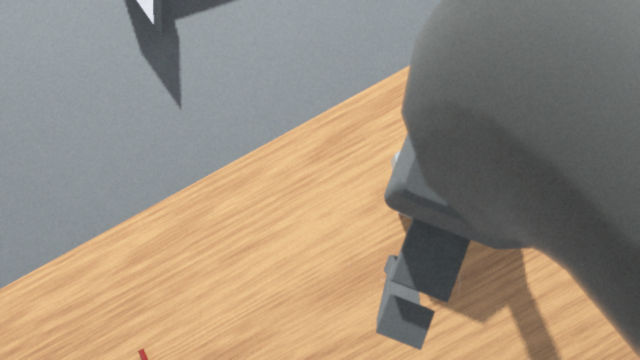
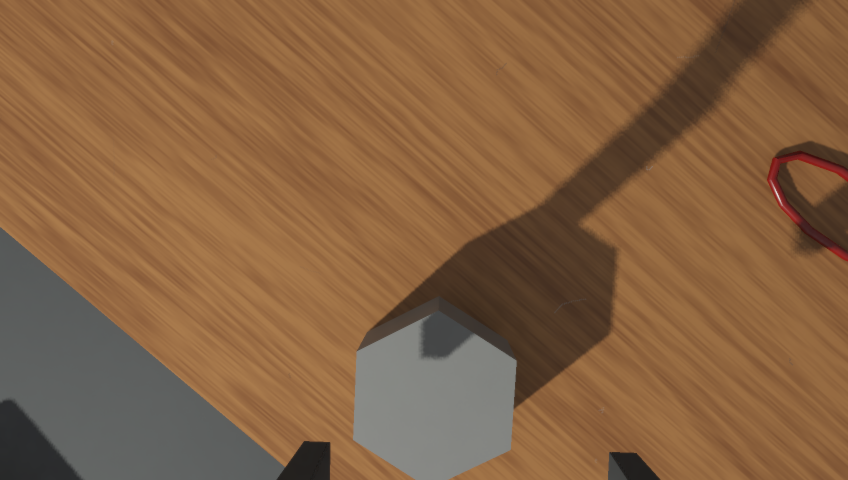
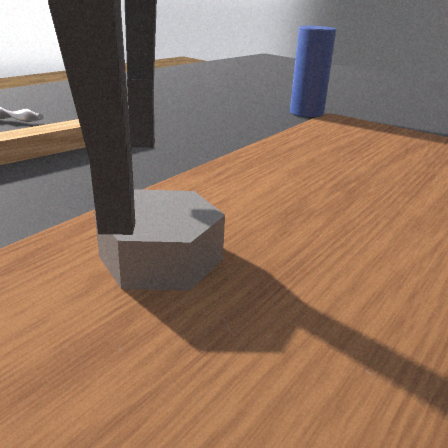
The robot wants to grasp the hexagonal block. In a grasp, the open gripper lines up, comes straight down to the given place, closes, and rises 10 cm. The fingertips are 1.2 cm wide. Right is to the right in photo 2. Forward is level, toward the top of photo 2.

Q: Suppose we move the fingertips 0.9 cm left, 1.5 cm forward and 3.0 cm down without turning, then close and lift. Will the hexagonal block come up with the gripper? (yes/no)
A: yes
